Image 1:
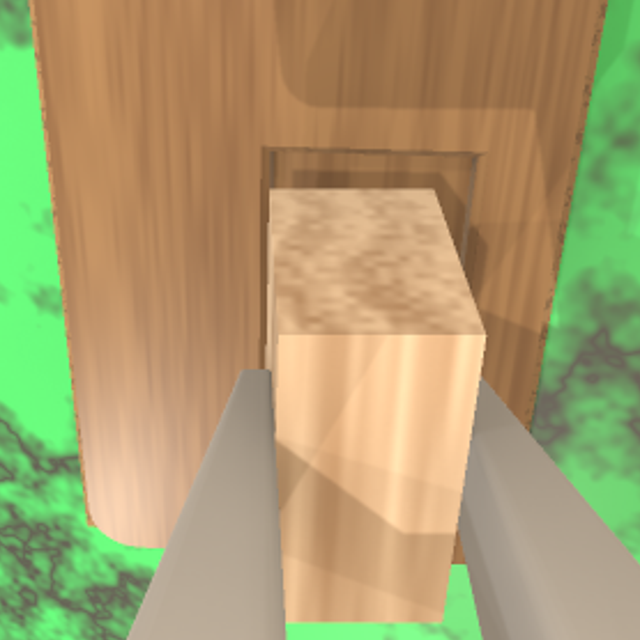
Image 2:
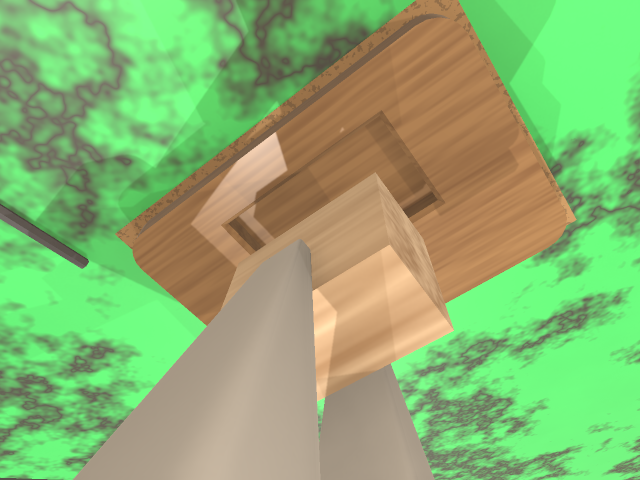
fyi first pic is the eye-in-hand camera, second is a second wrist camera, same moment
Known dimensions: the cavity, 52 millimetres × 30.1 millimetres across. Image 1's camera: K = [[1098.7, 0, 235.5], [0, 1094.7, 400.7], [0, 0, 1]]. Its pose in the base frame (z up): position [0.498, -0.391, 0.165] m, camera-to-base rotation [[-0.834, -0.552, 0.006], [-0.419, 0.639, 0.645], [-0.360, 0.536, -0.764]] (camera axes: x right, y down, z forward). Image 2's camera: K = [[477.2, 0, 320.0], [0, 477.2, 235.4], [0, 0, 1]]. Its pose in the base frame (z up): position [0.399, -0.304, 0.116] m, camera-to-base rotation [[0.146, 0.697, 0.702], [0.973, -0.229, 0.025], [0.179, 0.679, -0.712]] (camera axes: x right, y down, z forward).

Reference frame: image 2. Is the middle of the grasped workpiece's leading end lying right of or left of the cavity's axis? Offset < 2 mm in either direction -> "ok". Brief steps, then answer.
Leading end at [329, 251], cavity at [332, 214]
Gap along the axis ≈ 11.7 mm
Pushed straight in, it lands at [327, 229]
Its miss has a component of 5.2 px left
Scale that way ≈ 3.51 px/mm
Offset = 5.2 / 3.51 = 1.5 mm
Answer: ok
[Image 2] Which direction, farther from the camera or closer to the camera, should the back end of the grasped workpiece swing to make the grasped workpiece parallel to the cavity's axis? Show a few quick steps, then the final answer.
If it were straight, the grasped workpiece would be seen about 33° from end-on
It's seen about 29° from end-on
Its back end leans 33 - 29 = 4° closer to the camera, so its leading end points farther from the camera
Answer: Farther
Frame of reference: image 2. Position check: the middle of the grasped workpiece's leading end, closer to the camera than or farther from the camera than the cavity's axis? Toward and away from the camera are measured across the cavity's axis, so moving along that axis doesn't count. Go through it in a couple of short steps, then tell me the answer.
Image 2: leading end at [329, 251], cavity at [332, 214]
Image 1: leading end at [342, 328], cavity at [362, 312]
Let g be the gap along the axis, d the offset away from image 2's camera, and s the offset to the right in image 2
s ≈ -1.5 mm
In image 2 it looks 9.8 mm out along the axis: 0.47 g + 0.88 d + 0.01 s = 9.8
In image 1 it looks 2.3 mm out along the axis: 0.5 g - 0.52 d + 0.69 s = 2.3
Solving: g = 11.7 mm, d = 4.9 mm
Answer: Farther
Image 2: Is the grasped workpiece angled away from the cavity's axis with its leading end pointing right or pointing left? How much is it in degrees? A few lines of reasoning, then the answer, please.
Leading end at [329, 251]
30 mm back along its center line: [325, 319]
If it were straight, that would be at [333, 327]
The difference has a component of 6.9 px left
At about 4.73 px/mm, that's 6.9 / 4.73 = 1.5 mm
Its back end leans asin(1.5 / 30) = 3° that way, so its leading end points right
Answer: 3° right
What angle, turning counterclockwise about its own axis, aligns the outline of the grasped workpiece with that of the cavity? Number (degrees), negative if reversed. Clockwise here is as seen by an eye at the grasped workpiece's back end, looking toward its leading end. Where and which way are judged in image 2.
0
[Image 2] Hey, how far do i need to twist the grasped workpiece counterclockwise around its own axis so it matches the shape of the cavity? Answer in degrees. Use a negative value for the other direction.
0
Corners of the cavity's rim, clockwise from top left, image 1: [270, 155], [478, 161], [442, 447], [266, 438]
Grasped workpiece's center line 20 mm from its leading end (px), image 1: [354, 406]
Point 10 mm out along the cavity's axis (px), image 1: [363, 345]
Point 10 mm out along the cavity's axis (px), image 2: [333, 232]
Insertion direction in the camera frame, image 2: [-0.01, -0.51, 0.86]
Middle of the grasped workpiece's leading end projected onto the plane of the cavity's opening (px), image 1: [343, 290]
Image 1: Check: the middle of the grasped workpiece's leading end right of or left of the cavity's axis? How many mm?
3.1 mm left
